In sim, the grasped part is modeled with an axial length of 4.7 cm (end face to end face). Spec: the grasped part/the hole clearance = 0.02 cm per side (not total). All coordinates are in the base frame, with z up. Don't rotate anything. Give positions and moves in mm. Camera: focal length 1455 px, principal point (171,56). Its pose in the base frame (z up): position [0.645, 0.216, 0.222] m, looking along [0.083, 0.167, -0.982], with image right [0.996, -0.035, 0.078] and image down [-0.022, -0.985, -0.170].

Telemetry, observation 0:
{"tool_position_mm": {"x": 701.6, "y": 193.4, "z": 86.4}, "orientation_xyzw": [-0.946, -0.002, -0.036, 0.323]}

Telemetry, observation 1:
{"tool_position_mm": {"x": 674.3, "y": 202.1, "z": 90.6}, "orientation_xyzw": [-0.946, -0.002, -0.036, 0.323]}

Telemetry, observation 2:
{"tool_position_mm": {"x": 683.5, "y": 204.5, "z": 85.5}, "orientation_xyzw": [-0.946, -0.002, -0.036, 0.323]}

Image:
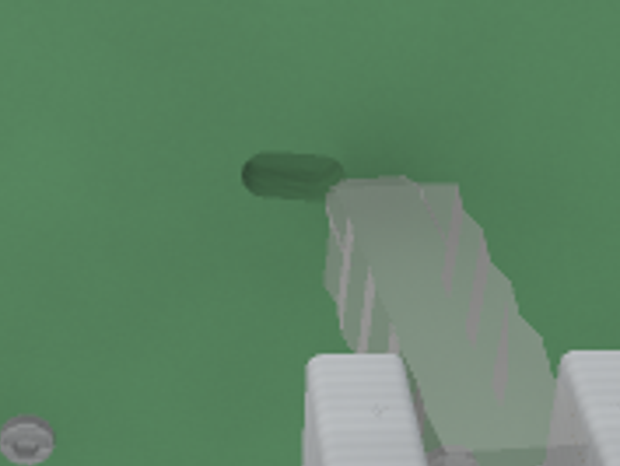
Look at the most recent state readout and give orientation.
[-0.946, -0.002, -0.036, 0.323]
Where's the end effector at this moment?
{"x": 683.5, "y": 204.5, "z": 85.5}
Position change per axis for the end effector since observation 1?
{"x": 9.2, "y": 2.4, "z": -5.1}
